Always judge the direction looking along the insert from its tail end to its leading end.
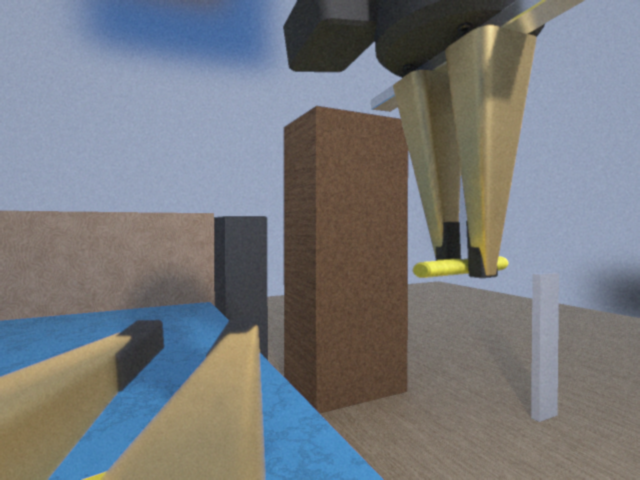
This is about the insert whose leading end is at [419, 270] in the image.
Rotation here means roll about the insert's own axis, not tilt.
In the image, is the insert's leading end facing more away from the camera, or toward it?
toward
